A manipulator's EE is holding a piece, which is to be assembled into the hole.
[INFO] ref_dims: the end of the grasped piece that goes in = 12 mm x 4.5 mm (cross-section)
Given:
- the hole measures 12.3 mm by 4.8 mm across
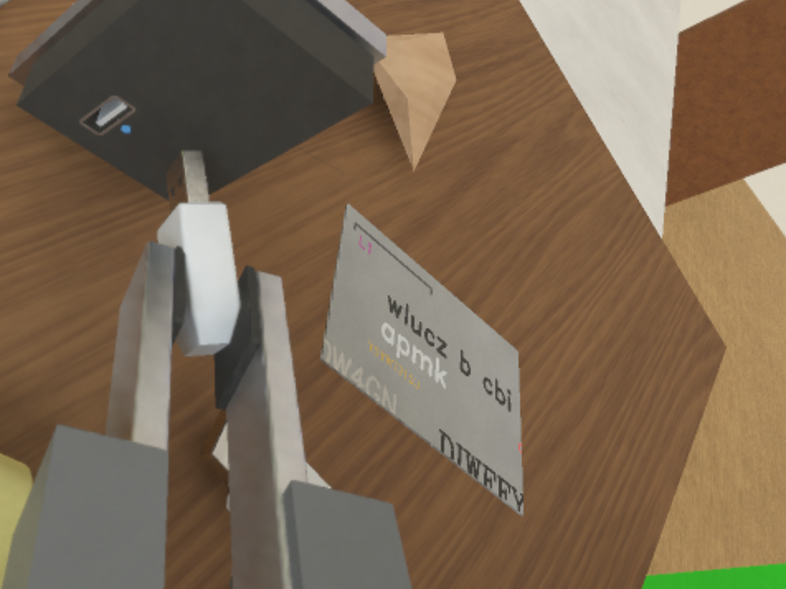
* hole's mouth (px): (107,115)
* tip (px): (183,161)
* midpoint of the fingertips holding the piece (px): (200,289)
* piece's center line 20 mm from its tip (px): (195,255)
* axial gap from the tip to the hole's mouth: 6 mm
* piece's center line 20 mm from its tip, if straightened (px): (165,242)
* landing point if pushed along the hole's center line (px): (188,141)

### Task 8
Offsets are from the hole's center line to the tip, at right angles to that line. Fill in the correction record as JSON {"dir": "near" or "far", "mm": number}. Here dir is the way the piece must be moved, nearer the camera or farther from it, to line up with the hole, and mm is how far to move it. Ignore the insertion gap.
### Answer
{"dir": "near", "mm": 1}

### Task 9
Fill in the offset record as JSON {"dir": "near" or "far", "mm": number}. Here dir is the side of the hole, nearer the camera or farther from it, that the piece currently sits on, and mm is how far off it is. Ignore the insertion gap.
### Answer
{"dir": "far", "mm": 1}

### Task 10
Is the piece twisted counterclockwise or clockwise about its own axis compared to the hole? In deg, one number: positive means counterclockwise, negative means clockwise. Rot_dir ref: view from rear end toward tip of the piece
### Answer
22

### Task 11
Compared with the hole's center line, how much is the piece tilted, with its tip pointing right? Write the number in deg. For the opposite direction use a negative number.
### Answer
-19

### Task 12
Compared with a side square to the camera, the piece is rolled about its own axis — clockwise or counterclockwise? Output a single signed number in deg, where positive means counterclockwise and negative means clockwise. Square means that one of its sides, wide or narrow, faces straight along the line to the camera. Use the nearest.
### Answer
-20

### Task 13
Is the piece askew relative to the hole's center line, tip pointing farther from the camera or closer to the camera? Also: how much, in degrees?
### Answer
12° closer

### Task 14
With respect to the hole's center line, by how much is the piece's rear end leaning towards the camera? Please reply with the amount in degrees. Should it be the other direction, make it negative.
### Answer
-12
